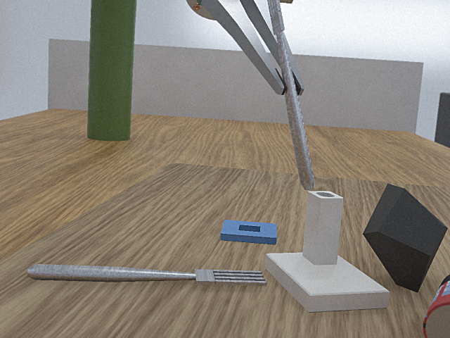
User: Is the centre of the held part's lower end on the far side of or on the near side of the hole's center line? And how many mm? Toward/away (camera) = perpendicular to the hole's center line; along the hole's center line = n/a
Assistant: Hard to tell from this view: probably between 13.0 mm to the near side and 0.0 mm. I'd look again from closer, or from another side.
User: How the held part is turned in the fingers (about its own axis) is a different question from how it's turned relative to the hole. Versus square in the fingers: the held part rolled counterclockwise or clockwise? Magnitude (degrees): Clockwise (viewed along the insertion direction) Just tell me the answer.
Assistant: 15 deg clockwise
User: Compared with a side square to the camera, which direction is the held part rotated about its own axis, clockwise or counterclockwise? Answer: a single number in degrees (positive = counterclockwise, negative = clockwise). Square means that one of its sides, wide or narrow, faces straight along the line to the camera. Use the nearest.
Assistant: 15
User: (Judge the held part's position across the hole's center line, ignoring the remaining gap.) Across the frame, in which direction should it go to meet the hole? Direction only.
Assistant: right
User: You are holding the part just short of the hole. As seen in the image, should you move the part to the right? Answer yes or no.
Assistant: Yes
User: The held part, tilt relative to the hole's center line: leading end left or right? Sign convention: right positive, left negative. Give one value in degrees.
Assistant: 15
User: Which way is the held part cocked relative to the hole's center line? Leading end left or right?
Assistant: right
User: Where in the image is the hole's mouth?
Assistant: (325, 194)
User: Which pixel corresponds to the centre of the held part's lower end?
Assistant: (308, 189)
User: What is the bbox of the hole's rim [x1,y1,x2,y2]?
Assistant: [316, 192, 334, 197]
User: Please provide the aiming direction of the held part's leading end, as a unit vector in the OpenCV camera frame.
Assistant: [0.20, 0.97, 0.11]
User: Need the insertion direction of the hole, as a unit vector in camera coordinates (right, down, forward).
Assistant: [-0.06, 0.98, 0.17]
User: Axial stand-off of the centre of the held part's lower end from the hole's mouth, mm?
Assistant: 3.1 mm
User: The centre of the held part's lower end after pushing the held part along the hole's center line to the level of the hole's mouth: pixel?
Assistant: (308, 194)
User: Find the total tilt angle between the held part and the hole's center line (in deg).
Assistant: 15
